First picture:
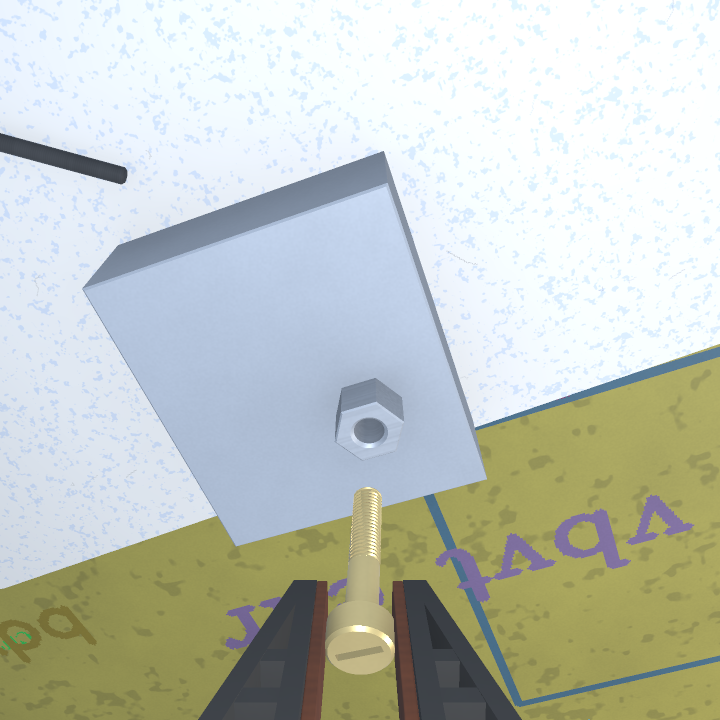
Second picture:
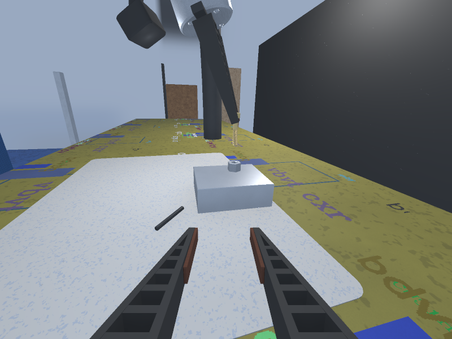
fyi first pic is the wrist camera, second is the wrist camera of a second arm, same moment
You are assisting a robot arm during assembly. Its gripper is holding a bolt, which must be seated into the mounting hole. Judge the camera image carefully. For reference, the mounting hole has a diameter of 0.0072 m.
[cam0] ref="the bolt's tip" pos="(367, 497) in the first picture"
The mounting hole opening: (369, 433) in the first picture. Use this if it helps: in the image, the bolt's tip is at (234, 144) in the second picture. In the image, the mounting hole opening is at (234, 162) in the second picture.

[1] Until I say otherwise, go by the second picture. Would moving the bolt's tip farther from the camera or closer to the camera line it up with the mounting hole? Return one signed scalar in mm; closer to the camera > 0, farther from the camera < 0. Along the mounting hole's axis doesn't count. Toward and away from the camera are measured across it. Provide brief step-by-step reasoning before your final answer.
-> The second picture: tip at (234, 144), mounting hole at (234, 162)
The first picture: tip at (367, 497), mounting hole at (369, 433)
Let g be the gap along the axis, d the offset away from the second picture's camera, and s the offset to the right in the second picture
s ≈ -0.2 mm
In the second picture it looks 21.8 mm out along the axis: 0.96 g + 0.29 d = 21.8
In the first picture it looks -0.5 mm across the axis (right is positive): 1.0 d + 0.05 s = -0.5
Solving: g = 22.9 mm, d = -0.5 mm
Final answer: -0.5
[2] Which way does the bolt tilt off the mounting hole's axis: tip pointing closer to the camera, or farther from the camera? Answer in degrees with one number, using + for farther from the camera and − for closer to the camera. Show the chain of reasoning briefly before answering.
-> If it were straight, the bolt would be seen about 78° from end-on
It's seen about 76° from end-on
Its back end leans 78 - 76 = 2° closer to the camera, so its tip points farther from the camera
Final answer: 2
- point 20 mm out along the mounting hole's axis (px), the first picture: (370, 488)
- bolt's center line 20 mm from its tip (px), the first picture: (363, 569)
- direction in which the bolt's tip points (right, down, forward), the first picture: [0.05, -0.48, 0.87]
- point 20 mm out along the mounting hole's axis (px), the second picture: (234, 146)
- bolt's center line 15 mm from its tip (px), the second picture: (235, 132)
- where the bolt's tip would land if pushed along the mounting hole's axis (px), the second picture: (234, 162)
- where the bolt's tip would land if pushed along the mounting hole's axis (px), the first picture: (366, 432)
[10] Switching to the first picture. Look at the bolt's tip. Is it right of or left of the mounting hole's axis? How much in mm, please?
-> 0.5 mm left
